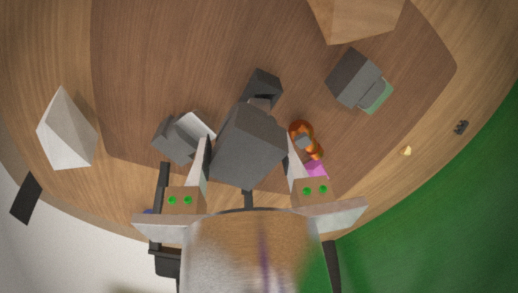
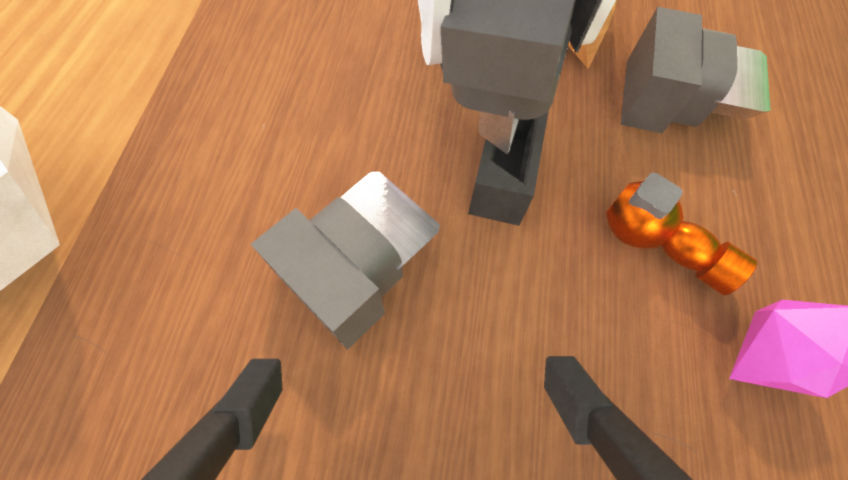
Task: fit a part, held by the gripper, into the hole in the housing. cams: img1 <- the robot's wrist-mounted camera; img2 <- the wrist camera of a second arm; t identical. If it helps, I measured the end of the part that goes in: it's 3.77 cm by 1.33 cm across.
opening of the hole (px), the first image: [256, 109]
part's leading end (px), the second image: [502, 117]
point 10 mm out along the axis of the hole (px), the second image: [519, 123]
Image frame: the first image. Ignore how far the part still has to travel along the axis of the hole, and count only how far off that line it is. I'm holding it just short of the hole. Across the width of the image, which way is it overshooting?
To the left.
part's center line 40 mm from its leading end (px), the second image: [512, 31]
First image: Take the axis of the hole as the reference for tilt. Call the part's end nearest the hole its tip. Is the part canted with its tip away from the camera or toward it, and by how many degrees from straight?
Tip away from the camera, 3°
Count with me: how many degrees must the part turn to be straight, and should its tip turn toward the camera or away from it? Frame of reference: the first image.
3 degrees, toward the camera.
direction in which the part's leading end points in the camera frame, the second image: [0.08, 0.43, 0.90]
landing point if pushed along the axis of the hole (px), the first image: [249, 104]
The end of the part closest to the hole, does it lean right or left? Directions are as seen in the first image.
It leans right.
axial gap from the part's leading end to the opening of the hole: 1.0 cm
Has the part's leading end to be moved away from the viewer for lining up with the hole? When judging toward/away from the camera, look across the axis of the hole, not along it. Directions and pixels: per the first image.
yes
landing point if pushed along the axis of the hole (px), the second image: [498, 132]
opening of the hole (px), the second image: [514, 139]
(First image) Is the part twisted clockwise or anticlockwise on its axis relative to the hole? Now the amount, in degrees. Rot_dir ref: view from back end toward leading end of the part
clockwise, 4 degrees
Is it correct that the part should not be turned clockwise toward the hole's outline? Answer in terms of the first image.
Yes
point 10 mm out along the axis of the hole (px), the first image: [257, 116]
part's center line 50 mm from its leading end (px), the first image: [243, 156]
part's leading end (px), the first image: [250, 111]
